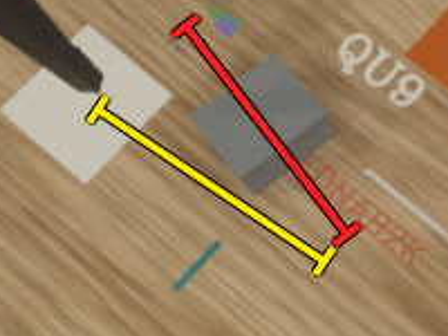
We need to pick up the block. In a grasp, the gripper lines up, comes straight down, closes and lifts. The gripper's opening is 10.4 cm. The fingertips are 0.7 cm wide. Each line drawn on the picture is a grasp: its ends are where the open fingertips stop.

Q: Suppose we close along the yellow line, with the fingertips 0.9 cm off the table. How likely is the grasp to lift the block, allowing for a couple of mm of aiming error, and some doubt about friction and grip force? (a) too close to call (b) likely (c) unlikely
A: c
